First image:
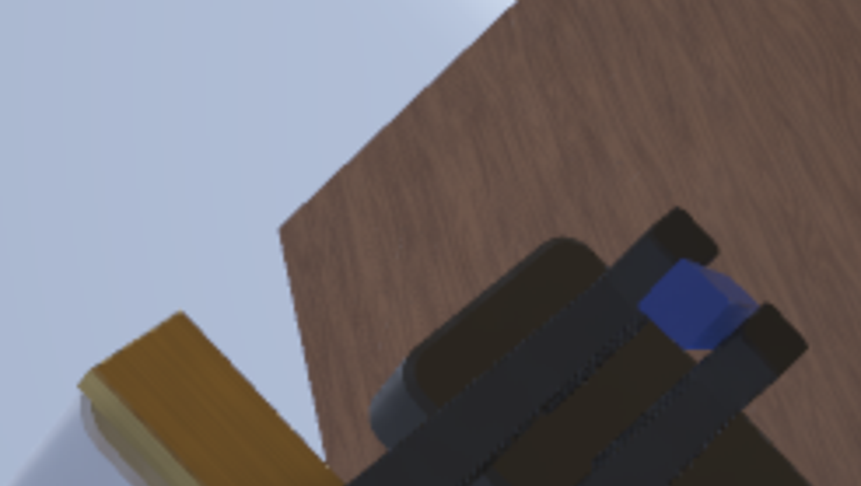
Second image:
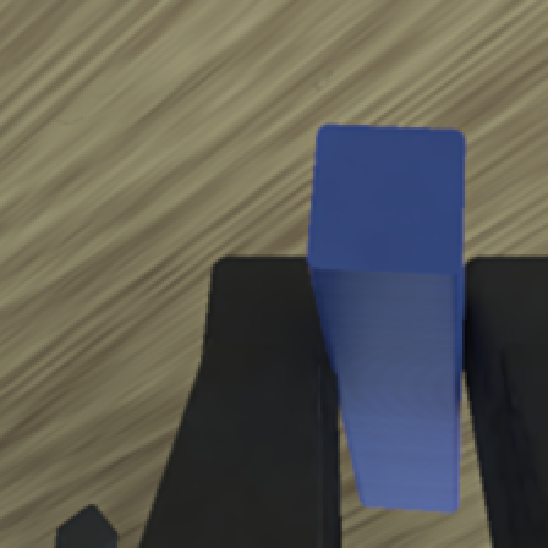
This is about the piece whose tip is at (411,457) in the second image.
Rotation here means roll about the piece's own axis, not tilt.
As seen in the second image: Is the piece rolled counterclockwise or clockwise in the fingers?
clockwise
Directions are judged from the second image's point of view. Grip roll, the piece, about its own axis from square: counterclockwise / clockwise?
clockwise
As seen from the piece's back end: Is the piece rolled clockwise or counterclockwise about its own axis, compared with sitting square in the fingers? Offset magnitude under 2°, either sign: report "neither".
clockwise
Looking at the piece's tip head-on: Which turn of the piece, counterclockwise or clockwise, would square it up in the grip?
clockwise
